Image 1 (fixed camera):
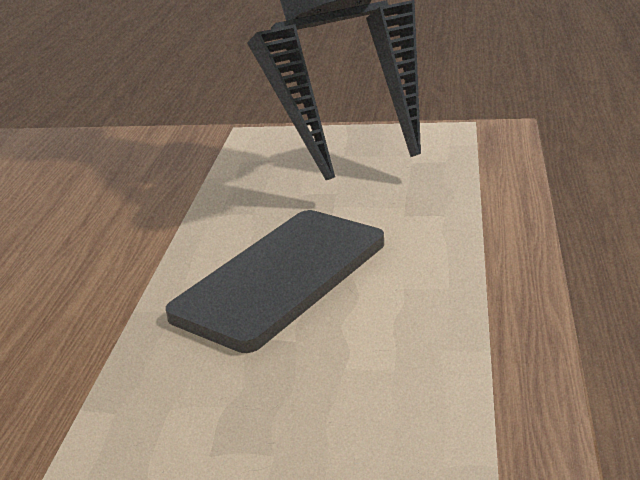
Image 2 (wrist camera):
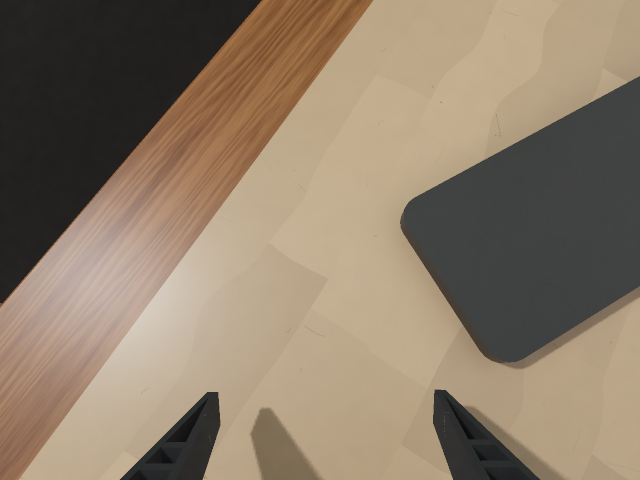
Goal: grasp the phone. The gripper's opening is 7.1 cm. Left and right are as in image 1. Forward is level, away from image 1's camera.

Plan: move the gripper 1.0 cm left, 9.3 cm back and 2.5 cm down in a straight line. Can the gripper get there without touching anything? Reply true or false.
false
